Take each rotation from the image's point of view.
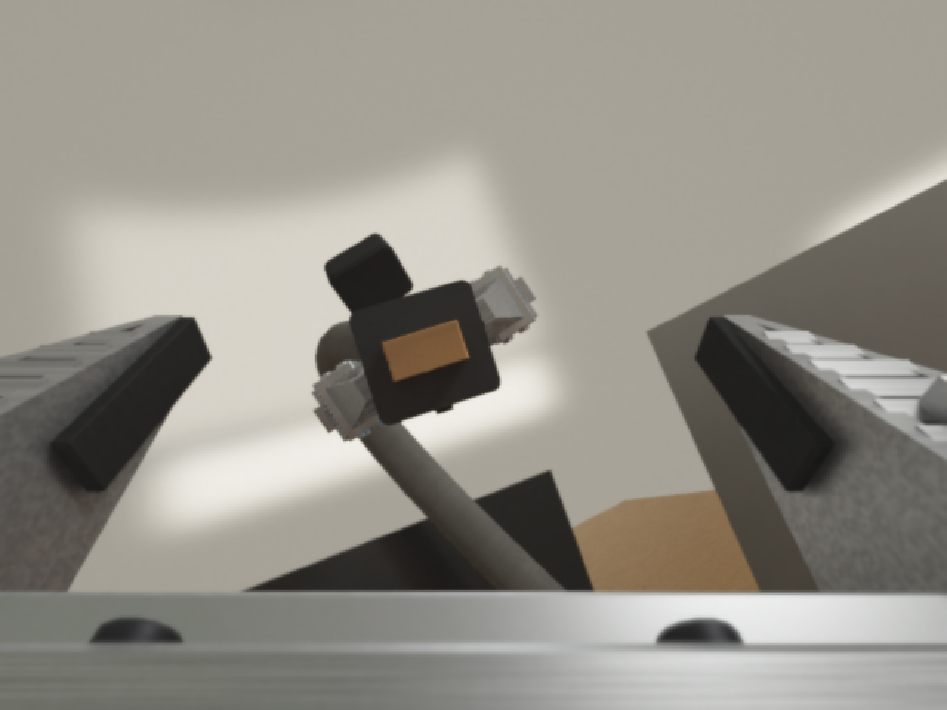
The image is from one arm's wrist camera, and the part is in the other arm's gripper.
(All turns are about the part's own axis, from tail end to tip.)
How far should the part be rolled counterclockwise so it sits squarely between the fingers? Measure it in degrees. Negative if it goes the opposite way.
15.7

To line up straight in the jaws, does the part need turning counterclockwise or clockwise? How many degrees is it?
15.7° counterclockwise
